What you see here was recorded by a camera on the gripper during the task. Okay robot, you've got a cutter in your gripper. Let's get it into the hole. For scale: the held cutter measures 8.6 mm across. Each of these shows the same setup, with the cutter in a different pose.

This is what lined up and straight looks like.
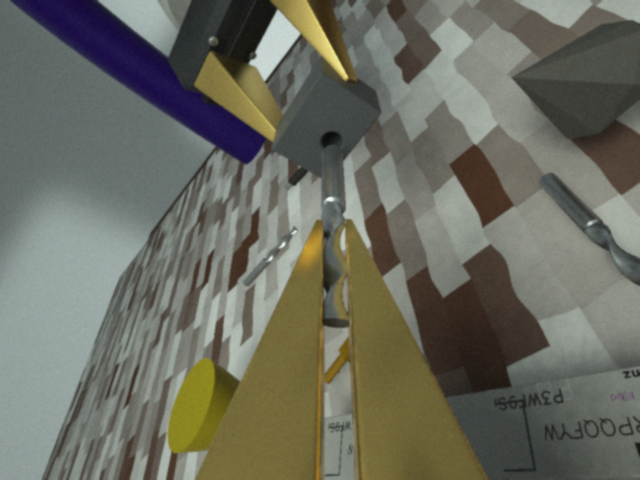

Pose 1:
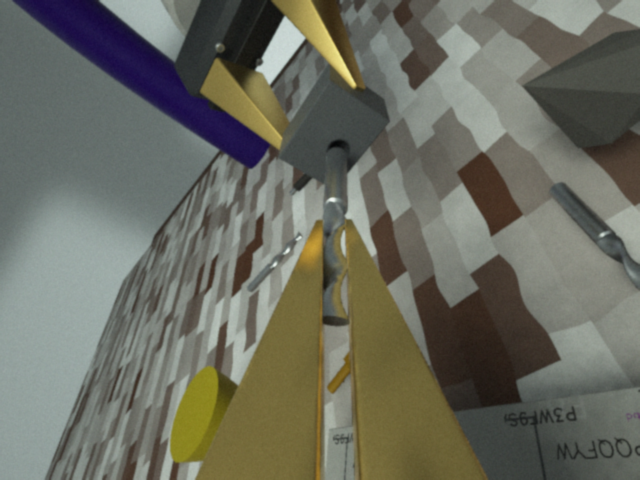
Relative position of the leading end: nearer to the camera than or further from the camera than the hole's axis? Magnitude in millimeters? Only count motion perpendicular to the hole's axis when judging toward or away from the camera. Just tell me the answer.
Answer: nearer, 1 mm
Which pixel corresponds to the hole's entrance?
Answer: (339, 151)
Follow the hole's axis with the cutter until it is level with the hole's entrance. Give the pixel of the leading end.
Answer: (336, 149)
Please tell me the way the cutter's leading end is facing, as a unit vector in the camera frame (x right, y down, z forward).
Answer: [0.04, -0.62, 0.79]

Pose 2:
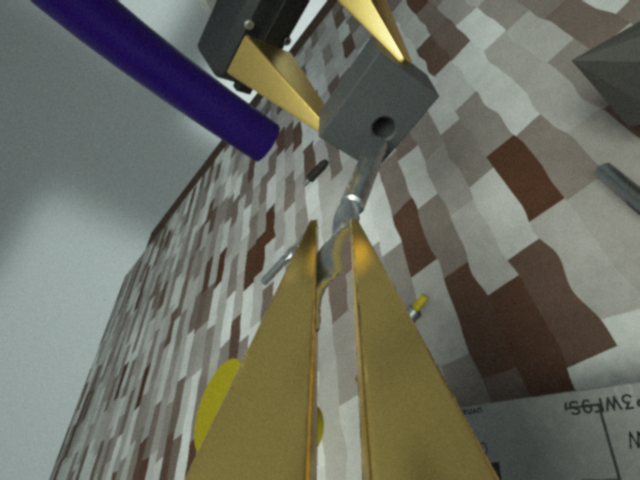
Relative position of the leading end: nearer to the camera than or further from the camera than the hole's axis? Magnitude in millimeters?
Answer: further, 3 mm
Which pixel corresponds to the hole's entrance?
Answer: (384, 129)
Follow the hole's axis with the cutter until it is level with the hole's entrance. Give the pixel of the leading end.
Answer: (375, 138)
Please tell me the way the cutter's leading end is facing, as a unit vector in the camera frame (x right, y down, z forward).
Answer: [0.31, -0.68, 0.67]

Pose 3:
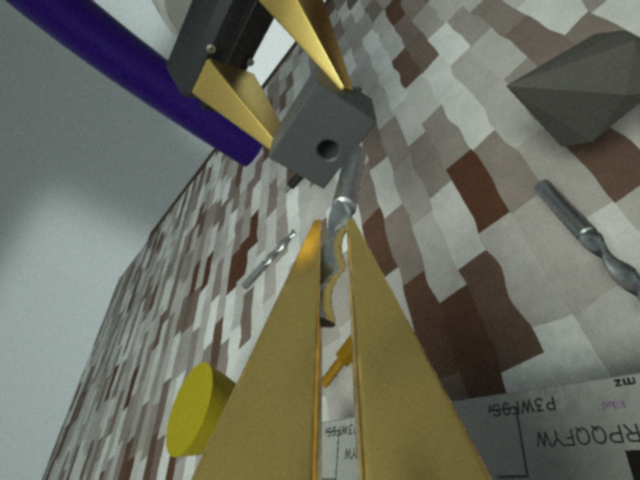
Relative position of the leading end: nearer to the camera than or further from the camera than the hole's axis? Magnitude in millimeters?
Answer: nearer, 3 mm
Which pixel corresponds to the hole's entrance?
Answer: (328, 150)
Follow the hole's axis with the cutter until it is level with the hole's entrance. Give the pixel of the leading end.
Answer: (354, 142)
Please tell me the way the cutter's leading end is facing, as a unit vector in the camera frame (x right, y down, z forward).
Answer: [0.17, -0.63, 0.76]

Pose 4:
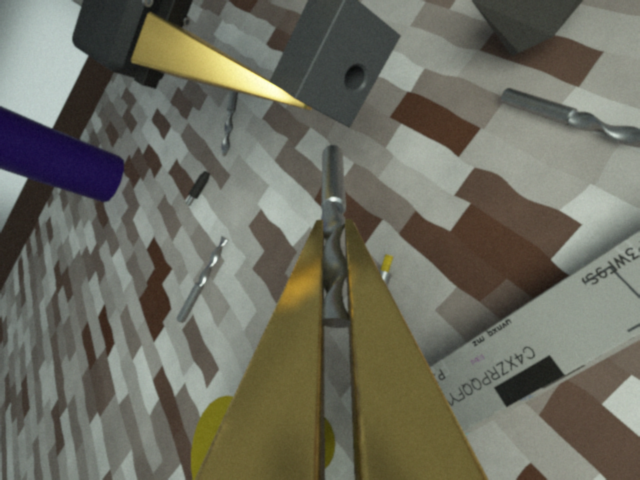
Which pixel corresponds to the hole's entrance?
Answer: (356, 78)
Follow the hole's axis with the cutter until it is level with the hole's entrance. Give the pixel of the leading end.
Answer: (328, 150)
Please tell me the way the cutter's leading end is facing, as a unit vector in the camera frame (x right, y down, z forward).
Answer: [0.01, -0.63, 0.77]

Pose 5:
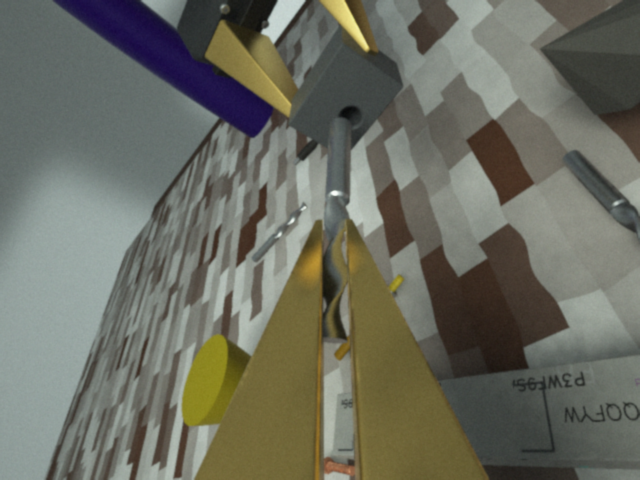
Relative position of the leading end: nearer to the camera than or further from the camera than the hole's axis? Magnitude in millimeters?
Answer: nearer, 3 mm
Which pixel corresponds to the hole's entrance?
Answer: (351, 117)
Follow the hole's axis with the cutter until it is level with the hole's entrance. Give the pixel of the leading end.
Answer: (340, 111)
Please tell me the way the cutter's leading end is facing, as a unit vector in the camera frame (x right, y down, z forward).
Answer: [0.06, -0.81, 0.59]
